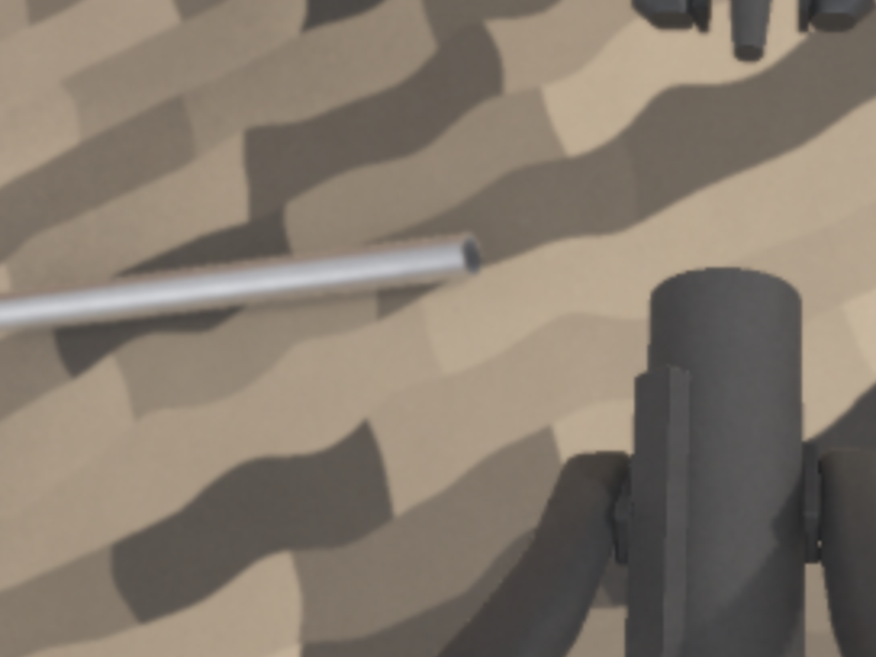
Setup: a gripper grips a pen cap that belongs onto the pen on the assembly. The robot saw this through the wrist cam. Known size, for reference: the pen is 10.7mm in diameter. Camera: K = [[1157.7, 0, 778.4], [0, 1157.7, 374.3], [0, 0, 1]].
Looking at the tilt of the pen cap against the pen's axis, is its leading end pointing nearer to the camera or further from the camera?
further

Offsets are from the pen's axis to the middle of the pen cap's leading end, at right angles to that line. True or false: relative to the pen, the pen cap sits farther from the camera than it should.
True

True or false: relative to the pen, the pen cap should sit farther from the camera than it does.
False

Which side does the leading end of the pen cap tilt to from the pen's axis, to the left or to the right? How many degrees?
2° left
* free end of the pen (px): [748, 54]
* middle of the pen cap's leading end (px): [725, 298]
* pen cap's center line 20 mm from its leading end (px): [723, 496]
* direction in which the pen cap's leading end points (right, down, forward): [-0.01, -0.94, 0.34]
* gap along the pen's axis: 25.2 mm
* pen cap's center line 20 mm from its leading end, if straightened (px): [717, 498]
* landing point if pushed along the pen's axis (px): [735, 73]
